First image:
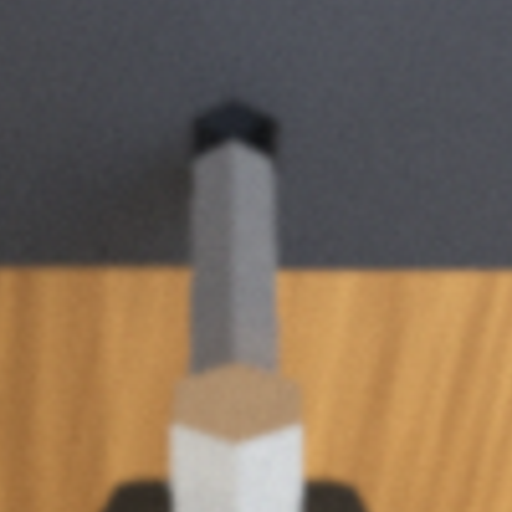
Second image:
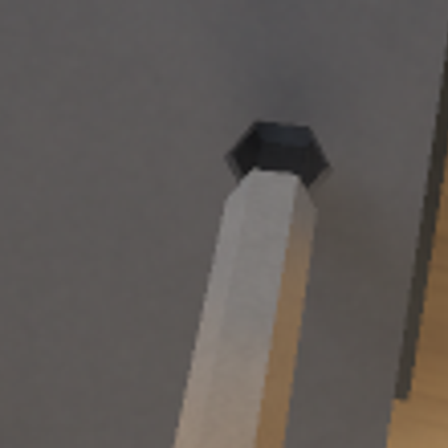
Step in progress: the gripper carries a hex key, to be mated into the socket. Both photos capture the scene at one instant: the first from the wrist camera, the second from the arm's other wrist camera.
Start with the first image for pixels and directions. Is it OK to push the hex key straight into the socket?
Yes. It's lined up and straight, so push it straight in.

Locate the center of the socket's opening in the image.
[233, 145]

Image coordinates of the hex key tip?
[233, 177]

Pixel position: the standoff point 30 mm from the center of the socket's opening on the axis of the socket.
[231, 320]

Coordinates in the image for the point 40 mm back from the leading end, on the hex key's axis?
[233, 439]

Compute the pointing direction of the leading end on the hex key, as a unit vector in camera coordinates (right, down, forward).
[-0.01, -0.43, 0.90]

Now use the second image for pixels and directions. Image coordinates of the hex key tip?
[272, 202]

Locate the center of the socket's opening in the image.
[278, 164]

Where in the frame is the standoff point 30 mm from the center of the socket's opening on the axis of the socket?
[241, 370]

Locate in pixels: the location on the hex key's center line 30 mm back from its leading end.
[233, 419]

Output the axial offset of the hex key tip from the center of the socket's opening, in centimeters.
0.6 cm

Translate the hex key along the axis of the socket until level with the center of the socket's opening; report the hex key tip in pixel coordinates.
[278, 164]

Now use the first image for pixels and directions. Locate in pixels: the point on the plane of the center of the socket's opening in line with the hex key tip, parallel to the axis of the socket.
[233, 145]

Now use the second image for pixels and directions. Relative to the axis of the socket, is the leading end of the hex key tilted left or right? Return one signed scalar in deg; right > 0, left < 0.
0
